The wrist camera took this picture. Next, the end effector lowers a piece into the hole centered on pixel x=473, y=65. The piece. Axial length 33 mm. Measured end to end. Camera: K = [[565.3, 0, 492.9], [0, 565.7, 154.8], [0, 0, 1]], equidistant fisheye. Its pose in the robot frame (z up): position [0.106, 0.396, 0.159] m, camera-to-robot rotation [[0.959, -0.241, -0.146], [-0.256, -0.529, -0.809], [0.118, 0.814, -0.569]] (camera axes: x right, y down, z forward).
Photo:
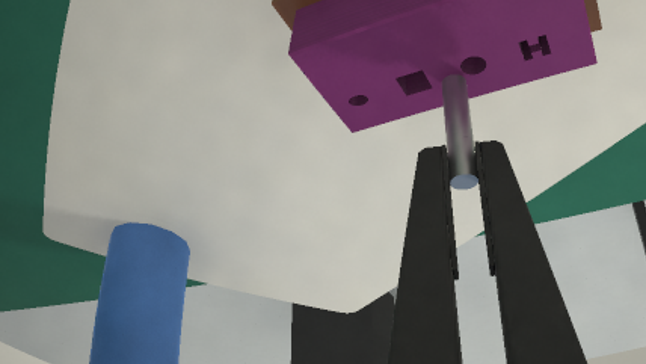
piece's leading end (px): [453, 83]
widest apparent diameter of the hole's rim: 26 px
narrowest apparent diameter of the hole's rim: 18 px
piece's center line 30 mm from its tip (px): [463, 171]
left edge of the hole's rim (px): [460, 67]
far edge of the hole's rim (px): [474, 74]
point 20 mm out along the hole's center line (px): [481, 121]
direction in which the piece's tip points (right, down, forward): [-0.12, -0.81, 0.57]
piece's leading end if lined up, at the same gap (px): [474, 70]
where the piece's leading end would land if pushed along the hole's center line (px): [453, 78]
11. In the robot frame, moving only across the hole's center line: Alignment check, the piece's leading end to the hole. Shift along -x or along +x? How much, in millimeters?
+x, 7 mm
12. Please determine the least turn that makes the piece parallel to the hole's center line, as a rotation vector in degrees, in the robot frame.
[0, 0, 0]
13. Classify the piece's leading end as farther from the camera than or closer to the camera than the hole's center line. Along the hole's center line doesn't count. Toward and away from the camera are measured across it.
farther
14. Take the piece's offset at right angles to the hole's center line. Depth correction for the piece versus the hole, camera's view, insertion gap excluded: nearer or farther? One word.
nearer
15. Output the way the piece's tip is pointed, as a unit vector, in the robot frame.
[0.00, 0.00, -1.00]
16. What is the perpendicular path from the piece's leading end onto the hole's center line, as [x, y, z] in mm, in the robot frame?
[6.8, 2.7, 0.0]
